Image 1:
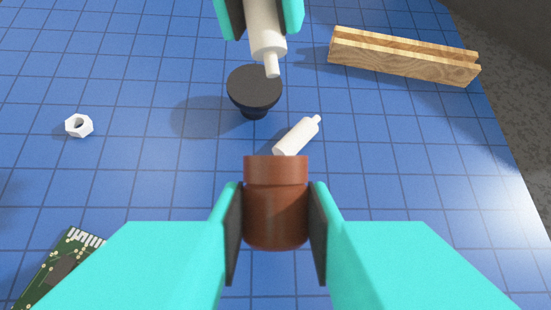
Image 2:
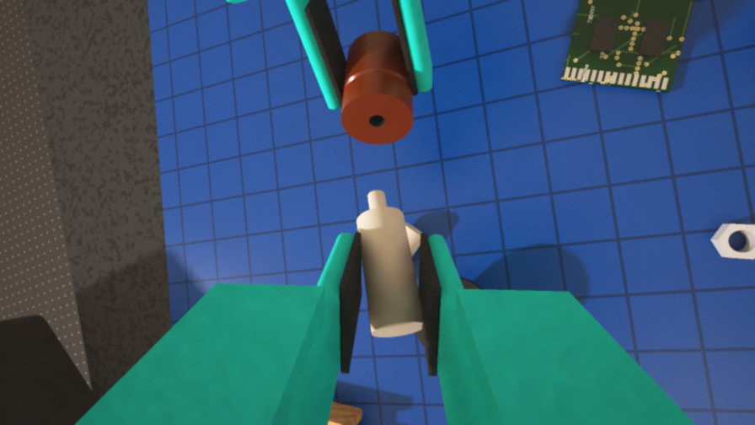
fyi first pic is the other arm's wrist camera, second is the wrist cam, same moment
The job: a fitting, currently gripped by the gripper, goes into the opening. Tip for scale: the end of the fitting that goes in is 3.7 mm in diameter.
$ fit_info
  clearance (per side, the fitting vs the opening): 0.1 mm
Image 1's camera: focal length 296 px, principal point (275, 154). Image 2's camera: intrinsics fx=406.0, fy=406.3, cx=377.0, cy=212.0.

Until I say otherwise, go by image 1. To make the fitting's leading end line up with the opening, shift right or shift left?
right
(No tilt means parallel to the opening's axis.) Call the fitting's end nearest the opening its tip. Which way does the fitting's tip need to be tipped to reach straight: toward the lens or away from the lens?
Away from the lens, by 3.4°.
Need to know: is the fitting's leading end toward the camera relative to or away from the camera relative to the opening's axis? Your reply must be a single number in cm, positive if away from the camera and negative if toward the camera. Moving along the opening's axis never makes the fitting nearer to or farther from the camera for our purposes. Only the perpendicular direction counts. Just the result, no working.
0.0
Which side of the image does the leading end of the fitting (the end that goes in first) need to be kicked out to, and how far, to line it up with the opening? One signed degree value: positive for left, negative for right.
9.3°
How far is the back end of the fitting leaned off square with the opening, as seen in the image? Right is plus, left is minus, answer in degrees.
-9.3°
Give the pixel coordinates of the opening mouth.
(275, 155)
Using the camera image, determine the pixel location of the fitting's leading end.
(273, 75)
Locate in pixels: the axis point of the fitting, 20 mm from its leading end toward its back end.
(261, 6)
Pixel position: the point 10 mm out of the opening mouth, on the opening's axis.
(275, 119)
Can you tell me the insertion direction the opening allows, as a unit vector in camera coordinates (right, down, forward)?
[0.00, 1.00, -0.01]
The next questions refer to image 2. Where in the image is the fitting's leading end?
(376, 194)
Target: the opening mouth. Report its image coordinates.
(377, 121)
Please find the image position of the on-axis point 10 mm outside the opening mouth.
(375, 153)
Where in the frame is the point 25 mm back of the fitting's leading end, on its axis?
(394, 306)
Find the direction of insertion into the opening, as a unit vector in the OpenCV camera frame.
[0.03, -0.86, 0.51]
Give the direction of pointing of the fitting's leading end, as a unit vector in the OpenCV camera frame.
[-0.14, -0.86, 0.49]
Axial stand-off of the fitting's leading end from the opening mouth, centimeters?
2.2 cm
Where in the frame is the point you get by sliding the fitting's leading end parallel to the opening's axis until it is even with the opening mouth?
(379, 119)
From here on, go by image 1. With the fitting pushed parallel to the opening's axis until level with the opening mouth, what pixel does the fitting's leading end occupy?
(273, 155)
